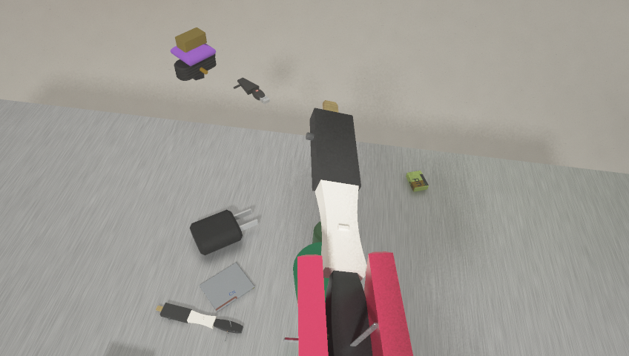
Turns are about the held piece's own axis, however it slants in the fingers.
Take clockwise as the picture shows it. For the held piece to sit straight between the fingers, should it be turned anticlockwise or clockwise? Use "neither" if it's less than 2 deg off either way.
anticlockwise

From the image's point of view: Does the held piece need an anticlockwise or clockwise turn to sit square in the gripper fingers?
anticlockwise
